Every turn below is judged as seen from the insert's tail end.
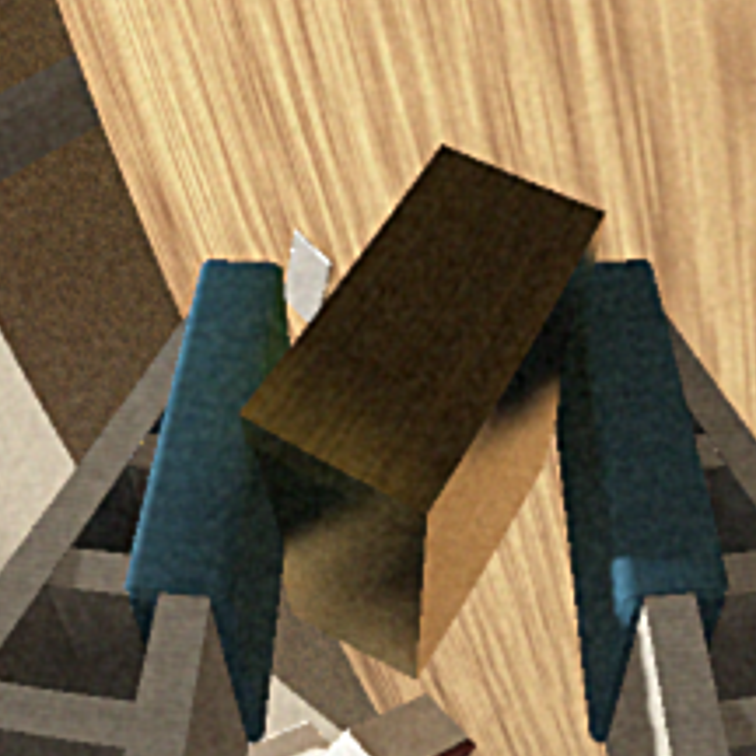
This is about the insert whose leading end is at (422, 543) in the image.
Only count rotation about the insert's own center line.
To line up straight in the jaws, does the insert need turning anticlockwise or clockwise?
anticlockwise

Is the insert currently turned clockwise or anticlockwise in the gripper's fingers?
clockwise
